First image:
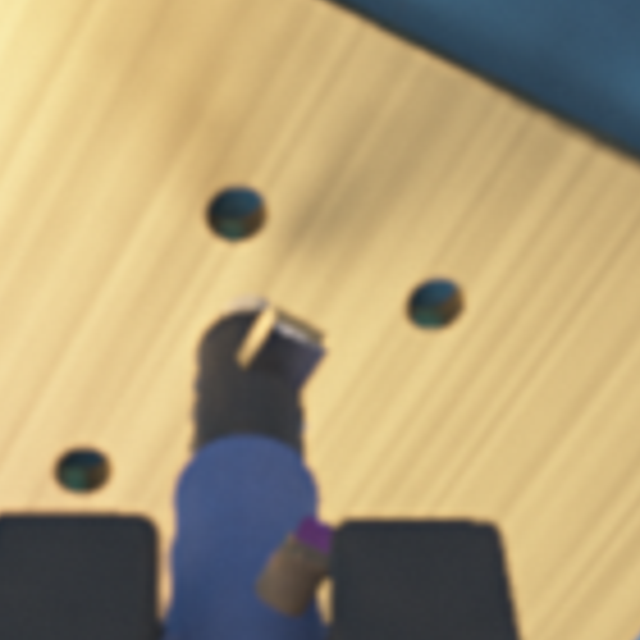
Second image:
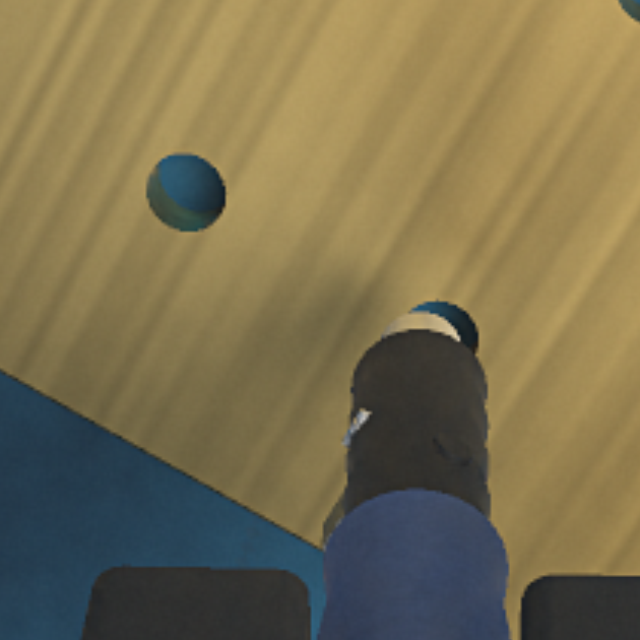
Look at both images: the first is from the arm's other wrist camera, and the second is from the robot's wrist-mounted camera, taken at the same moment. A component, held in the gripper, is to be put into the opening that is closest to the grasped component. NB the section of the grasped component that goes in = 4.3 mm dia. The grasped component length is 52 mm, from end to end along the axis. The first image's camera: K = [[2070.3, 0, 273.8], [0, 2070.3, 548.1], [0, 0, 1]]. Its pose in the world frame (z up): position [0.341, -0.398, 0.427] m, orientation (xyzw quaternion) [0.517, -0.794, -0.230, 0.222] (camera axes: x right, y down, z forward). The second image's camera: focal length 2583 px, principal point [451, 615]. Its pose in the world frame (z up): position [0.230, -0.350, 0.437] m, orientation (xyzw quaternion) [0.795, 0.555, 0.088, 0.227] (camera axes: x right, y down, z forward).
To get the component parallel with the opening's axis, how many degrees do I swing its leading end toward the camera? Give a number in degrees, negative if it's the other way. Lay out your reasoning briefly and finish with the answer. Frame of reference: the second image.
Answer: If it were straight, the component would be seen about 23° from end-on
It's seen about 26° from end-on
Its rear end leans 26 - 23 = 3° away from the camera, so its leading end points toward the camera
Answer: -3
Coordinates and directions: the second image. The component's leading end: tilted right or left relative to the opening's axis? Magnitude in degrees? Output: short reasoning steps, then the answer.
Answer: Leading end at [420, 347]
20 mm back along its center line: [416, 538]
If it were straight, that would be at [367, 506]
The difference has a component of 56.7 px right
At about 21.6 px/mm, that's 56.7 / 21.6 = 2.6 mm
Its rear end leans asin(2.6 / 20) = 7° that way, so its leading end points left
Answer: 7° left
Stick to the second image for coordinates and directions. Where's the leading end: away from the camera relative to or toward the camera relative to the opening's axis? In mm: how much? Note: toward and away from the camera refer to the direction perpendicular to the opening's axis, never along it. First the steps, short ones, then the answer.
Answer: The second image: leading end at [420, 347], opening at [438, 338]
The first image: leading end at [250, 323], opening at [236, 214]
Let g be the gap along the axis, d the offset away from the second image's camera, and s the offset to the right in the second image
s ≈ -0.8 mm
In the second image it looks 0.7 mm out along the axis: 0.38 g + 0.92 d + 0.01 s = 0.7
In the first image it looks 7.1 mm out along the axis: 0.47 g - 0.78 d - 0.4 s = 7.1
Solving: g = 9.3 mm, d = -3.1 mm
Answer: 3.1 mm toward
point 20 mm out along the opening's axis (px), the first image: [269, 367]
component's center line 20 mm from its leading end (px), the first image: [247, 475]
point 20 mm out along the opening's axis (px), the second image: [392, 484]
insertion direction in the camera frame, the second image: [0.11, -0.46, 0.88]
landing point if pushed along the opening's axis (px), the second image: [440, 286]
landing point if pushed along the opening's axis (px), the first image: [235, 255]
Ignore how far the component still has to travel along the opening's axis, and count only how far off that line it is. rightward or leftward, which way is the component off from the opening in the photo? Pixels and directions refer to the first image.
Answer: leftward
